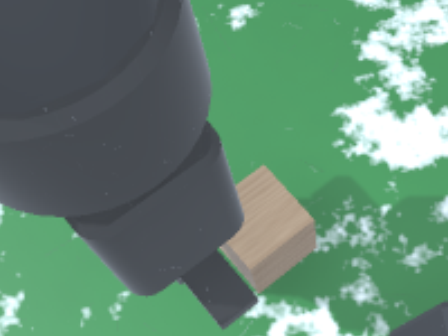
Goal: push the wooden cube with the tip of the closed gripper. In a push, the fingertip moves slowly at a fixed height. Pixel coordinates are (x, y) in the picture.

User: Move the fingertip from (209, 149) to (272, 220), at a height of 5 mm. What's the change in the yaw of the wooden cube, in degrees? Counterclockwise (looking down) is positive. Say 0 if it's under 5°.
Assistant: -32
